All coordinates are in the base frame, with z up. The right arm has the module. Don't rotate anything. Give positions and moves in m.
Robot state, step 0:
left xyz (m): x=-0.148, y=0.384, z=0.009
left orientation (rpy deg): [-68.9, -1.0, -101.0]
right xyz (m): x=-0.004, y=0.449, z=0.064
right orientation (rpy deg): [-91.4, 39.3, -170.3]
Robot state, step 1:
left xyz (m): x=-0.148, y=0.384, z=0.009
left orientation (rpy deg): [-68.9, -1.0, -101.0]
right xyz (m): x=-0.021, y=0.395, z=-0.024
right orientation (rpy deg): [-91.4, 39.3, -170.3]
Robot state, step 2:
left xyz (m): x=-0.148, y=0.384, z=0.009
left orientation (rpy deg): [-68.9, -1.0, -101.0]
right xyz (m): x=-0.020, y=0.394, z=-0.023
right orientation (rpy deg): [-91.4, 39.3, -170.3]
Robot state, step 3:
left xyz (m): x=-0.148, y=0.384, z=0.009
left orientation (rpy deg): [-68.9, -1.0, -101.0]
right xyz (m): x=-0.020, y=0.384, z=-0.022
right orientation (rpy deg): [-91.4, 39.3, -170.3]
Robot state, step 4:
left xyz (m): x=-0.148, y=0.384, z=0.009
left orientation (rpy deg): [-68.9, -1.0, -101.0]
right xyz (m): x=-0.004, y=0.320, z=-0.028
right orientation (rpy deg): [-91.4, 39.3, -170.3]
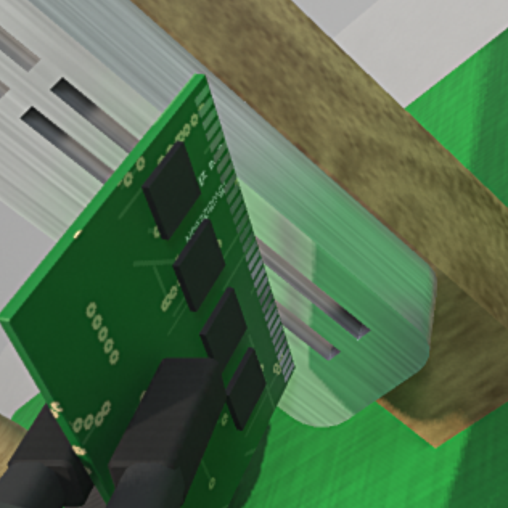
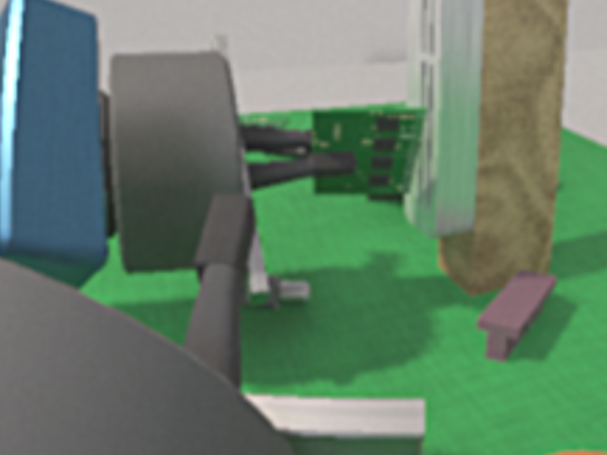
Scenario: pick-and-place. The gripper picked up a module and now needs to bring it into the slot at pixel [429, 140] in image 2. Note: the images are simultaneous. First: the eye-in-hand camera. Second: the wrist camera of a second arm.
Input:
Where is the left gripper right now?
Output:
x=-0.148, y=0.384, z=0.009
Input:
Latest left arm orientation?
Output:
[-68.9, -1.0, -101.0]
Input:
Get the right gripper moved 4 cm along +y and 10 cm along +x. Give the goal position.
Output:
x=0.096, y=0.360, z=-0.028
